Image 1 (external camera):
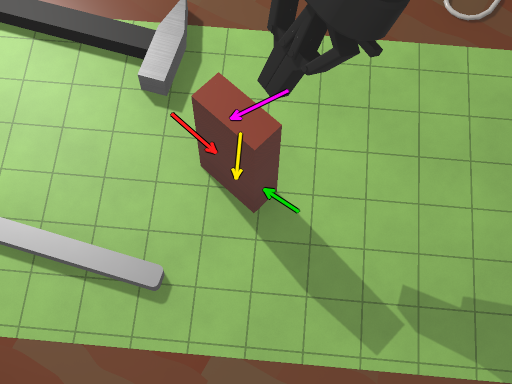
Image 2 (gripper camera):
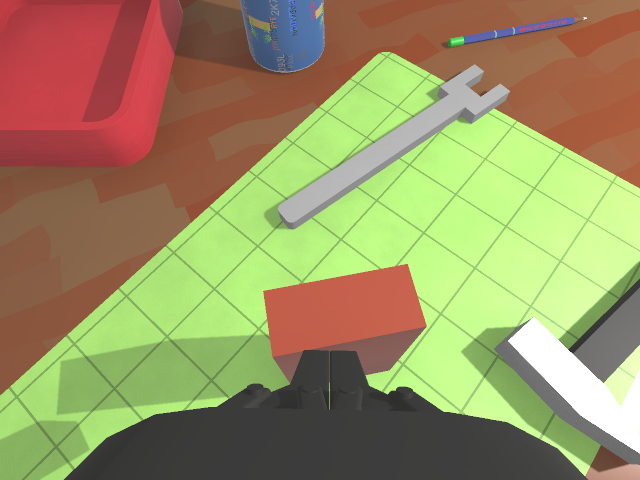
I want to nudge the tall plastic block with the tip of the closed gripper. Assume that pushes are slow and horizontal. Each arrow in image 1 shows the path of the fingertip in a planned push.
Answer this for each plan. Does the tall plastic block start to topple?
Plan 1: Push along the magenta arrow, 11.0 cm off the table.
Yes.
